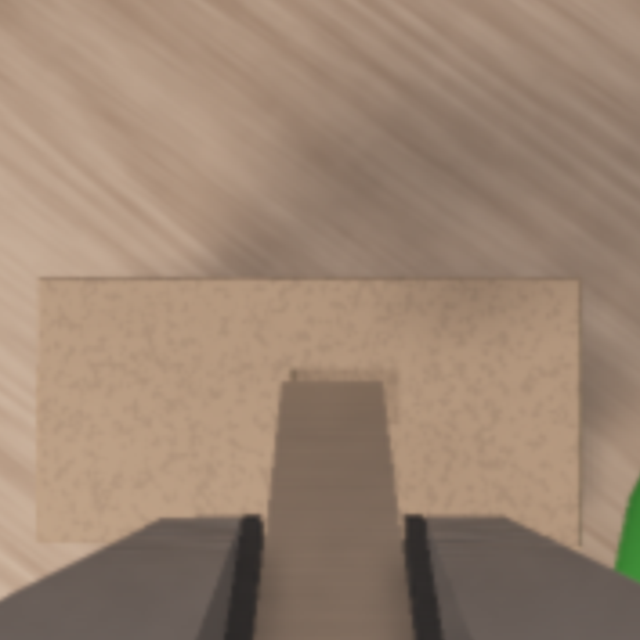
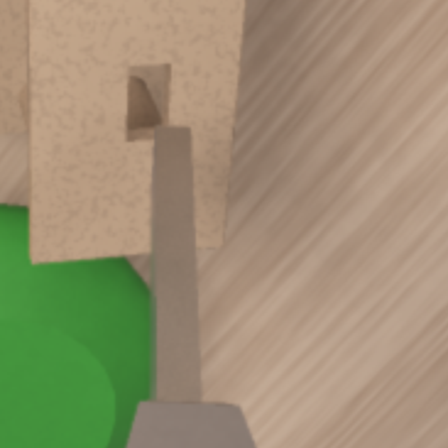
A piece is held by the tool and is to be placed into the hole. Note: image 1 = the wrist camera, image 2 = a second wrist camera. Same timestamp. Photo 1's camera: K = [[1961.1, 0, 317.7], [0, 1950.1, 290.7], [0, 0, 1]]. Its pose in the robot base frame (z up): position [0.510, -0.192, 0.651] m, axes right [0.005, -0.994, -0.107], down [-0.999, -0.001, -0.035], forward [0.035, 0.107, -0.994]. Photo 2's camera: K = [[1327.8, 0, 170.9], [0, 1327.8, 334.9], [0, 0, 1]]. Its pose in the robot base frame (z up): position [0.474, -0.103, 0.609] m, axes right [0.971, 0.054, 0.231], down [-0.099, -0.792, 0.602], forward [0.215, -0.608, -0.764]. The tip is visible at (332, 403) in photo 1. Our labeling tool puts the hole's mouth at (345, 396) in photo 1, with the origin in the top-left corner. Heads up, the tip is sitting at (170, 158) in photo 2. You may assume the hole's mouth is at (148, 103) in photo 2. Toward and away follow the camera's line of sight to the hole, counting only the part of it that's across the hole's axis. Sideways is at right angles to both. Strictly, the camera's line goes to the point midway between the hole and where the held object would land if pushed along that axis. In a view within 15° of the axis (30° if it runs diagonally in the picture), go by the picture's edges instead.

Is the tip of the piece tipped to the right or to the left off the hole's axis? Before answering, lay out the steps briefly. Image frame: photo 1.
Tip at (332, 403)
50 mm back along its center line: (333, 602)
If it were straight, that would be at (247, 422)
The difference has a component of 83.4 px to the right
At about 16.93 px/mm, that's 83.4 / 16.93 = 4.9 mm
Its rear end leans asin(4.9 / 50) = 6° that way, so its tip points to the left
Answer: Left

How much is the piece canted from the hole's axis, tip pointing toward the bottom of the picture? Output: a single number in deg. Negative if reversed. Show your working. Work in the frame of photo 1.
Tip at (332, 403)
50 mm back along its center line: (333, 602)
If it were straight, that would be at (247, 422)
The difference has a component of 181.7 px toward the bottom of the picture
At about 17.01 px/mm, that's 181.7 / 17.01 = 10.7 mm
Its rear end leans asin(10.7 / 50) = 12° that way, so its tip points toward the top of the picture
Answer: -12
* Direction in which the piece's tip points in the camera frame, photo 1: [0.01, -0.18, 0.98]
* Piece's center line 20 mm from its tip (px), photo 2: (172, 280)
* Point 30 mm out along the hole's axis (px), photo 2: (215, 247)
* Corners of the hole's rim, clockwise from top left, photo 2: (128, 66), (171, 63), (167, 139), (125, 142)
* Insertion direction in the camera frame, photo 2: [-0.23, -0.60, 0.76]
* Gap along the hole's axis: 12.5 mm
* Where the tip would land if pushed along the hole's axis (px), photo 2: (145, 104)
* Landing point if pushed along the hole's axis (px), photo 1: (346, 400)
